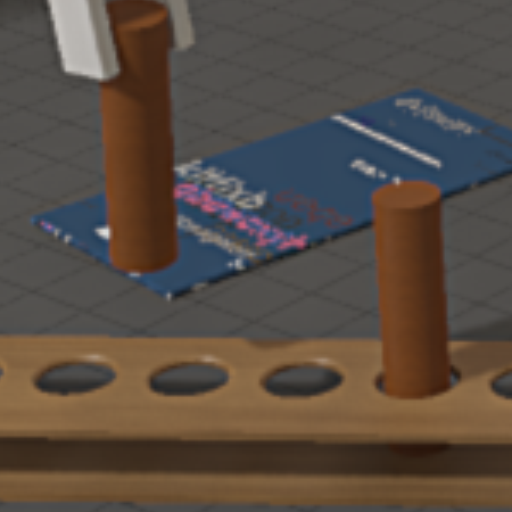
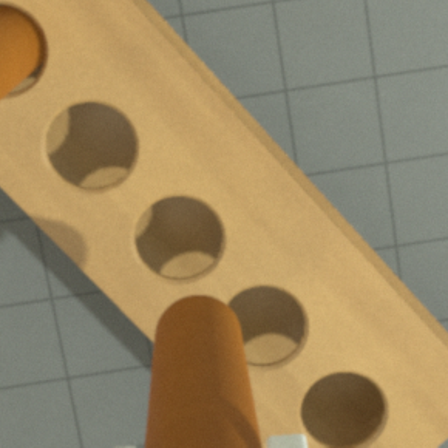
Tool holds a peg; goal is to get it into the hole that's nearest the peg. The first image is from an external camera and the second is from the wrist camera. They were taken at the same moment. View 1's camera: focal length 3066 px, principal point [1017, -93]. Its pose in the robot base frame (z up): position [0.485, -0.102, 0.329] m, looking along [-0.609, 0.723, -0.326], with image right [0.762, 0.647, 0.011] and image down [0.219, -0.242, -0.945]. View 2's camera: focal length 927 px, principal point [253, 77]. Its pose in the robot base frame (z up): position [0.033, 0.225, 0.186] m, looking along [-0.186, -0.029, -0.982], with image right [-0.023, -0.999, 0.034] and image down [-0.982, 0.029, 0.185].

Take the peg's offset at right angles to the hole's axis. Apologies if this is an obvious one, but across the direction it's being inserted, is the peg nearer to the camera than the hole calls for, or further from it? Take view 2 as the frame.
further
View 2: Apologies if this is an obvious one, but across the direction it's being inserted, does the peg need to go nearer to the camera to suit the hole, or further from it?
nearer
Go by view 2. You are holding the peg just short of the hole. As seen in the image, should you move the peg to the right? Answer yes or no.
No
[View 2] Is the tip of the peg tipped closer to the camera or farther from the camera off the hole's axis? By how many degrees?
7° farther
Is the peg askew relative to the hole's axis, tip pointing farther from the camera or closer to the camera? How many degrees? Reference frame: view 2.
7° farther
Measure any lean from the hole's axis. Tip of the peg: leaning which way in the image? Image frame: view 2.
Left
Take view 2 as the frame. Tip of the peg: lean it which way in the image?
Right
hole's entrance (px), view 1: [189, 376]
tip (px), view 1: [144, 255]
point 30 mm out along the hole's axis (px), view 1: [178, 249]
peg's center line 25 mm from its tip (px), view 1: [139, 154]
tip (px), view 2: [198, 337]
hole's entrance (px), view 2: [178, 239]
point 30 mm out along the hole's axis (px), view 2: [169, 306]
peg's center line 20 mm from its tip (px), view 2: [200, 384]
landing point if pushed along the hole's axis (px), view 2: [201, 270]
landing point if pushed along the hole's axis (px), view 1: [155, 374]
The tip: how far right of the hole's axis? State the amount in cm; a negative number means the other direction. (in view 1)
-0.7
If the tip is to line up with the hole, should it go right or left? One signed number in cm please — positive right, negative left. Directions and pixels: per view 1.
0.7
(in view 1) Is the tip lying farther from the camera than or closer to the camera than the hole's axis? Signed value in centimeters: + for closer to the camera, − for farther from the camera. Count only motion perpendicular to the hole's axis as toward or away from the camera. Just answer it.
-0.3
